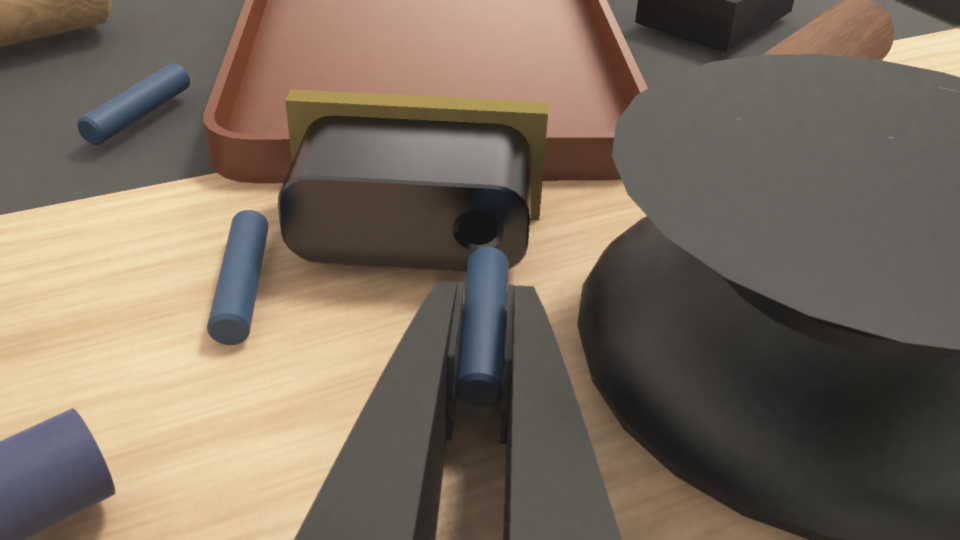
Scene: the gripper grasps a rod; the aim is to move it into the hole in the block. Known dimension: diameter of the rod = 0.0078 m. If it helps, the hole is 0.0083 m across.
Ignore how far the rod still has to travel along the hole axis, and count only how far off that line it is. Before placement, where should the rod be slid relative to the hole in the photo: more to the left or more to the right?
It should be slid more to the left.
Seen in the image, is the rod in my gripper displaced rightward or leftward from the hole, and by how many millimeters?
Rightward, 2.5 mm
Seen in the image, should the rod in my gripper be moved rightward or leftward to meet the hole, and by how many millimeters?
Leftward, 2.5 mm
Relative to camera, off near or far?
Far
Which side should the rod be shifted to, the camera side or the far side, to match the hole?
The camera side, 1.6 mm.
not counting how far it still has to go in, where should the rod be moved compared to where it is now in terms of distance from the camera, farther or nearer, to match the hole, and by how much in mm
nearer, 1.6 mm
